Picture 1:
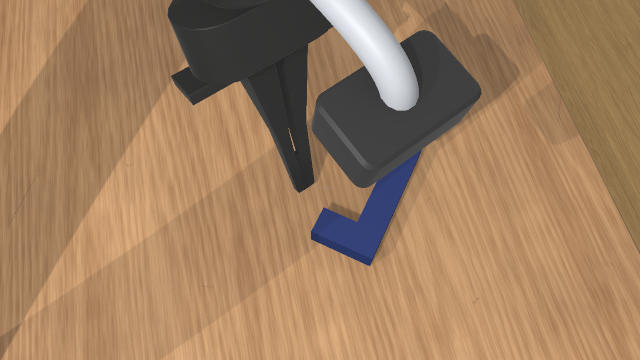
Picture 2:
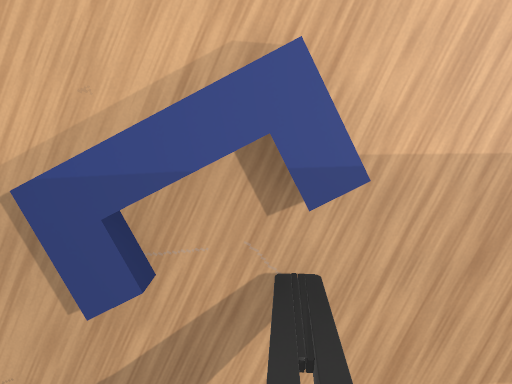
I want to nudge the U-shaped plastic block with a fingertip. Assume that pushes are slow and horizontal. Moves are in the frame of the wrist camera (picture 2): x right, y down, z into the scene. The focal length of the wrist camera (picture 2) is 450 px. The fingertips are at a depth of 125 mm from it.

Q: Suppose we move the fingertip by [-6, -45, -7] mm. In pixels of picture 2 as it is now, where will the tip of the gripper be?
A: [275, 113]

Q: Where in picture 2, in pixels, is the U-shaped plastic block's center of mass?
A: [185, 168]

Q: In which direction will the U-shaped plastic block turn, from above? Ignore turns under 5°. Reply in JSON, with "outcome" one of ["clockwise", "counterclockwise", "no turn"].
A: {"outcome": "counterclockwise"}

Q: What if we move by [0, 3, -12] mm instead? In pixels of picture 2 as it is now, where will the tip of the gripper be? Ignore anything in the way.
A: [301, 299]

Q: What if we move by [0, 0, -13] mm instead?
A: [301, 288]
